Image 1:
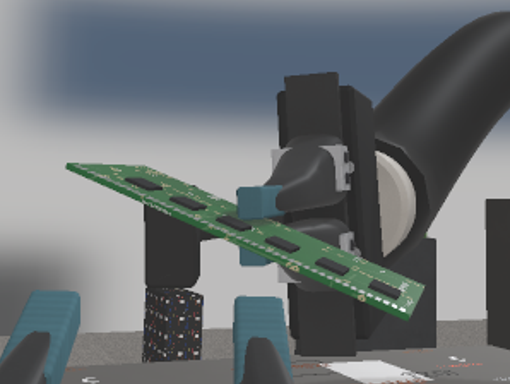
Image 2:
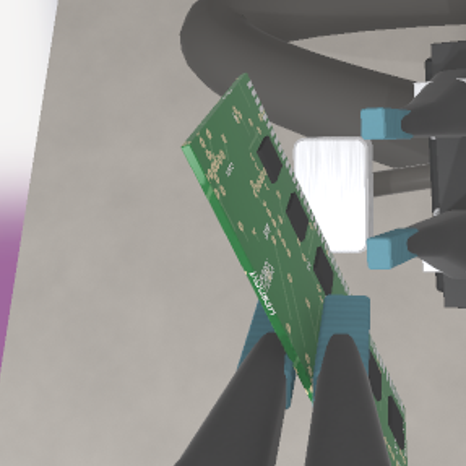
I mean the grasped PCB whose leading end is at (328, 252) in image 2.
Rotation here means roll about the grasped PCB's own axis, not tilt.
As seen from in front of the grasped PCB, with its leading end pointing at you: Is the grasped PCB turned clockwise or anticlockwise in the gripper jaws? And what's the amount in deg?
25° clockwise
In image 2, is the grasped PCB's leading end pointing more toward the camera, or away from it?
away
